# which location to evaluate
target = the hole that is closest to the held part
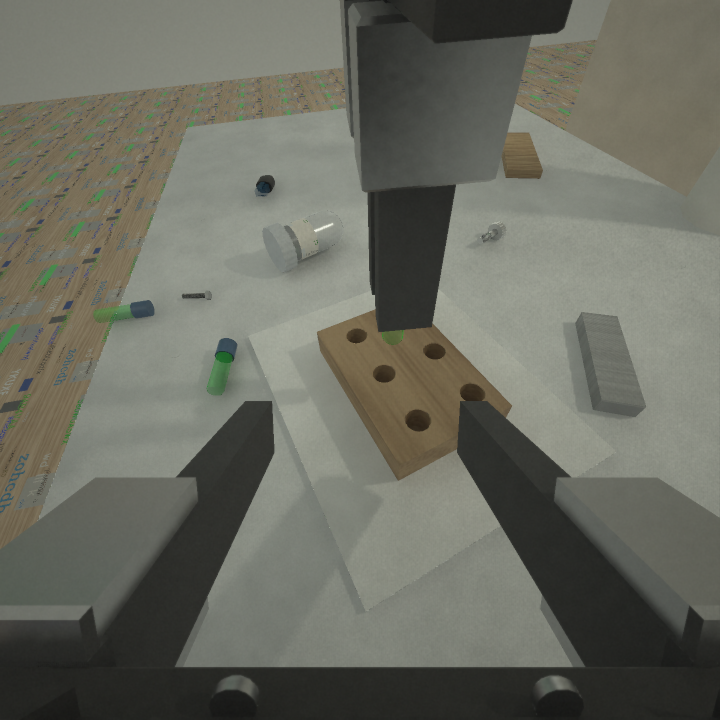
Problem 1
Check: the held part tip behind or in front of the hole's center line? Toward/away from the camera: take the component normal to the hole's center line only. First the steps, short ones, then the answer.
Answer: Lower end at (392,337), hole at (384,373)
Gap along the axis ≈ 26.1 mm
Pushed straight in, it lands at (391,371)
Its miss has a component of 1.9 px away from the viewer
Scale that way ≈ 1.49 px/mm
Offset = 1.9 / 1.49 = 1.3 mm
So: behind
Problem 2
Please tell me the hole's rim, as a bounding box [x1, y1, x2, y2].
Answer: [372, 364, 395, 382]
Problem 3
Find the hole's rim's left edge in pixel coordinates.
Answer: (372,372)
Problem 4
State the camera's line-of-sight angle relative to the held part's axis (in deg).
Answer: 38°
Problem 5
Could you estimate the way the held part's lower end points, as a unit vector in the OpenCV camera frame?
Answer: [0.04, 0.58, 0.82]
